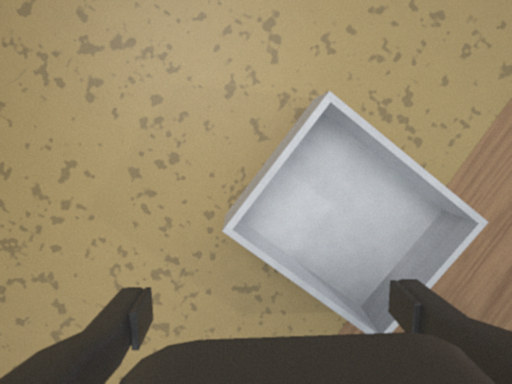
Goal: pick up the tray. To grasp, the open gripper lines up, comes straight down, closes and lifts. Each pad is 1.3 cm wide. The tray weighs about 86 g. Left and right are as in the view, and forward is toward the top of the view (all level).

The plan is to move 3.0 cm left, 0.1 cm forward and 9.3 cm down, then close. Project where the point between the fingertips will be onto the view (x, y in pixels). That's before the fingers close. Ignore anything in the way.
[211, 228]

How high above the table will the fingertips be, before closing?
1.7 cm

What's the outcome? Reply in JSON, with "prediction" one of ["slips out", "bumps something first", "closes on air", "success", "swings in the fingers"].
{"prediction": "success"}

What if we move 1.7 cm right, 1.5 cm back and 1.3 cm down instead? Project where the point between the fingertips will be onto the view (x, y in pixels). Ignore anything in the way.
[311, 316]

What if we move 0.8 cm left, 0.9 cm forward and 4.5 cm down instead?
[247, 238]

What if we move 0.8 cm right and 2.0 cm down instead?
[287, 276]
